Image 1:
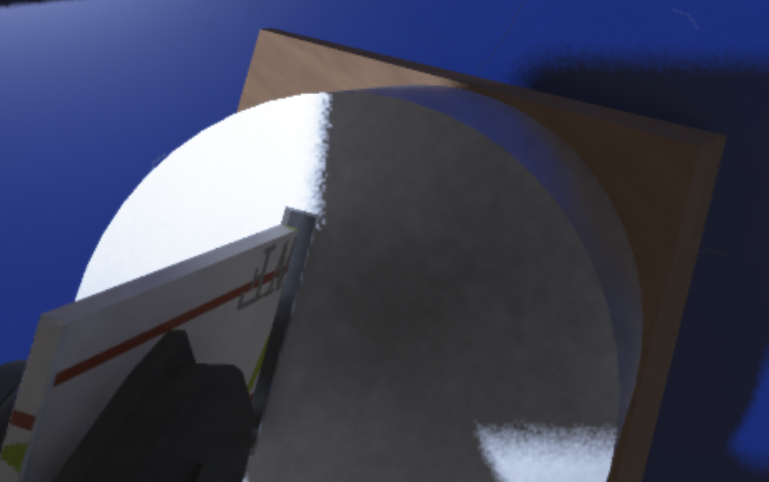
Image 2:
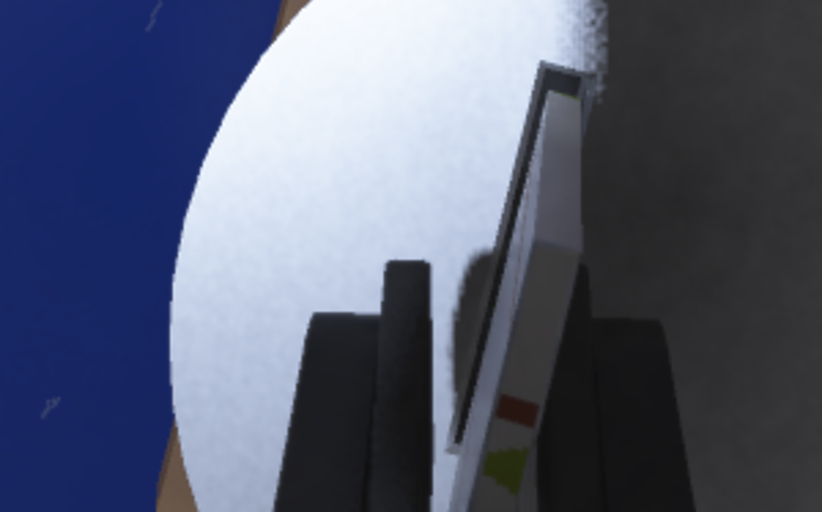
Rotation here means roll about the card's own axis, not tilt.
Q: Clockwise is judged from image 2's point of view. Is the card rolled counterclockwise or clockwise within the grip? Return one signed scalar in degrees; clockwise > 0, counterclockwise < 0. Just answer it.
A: +13.6
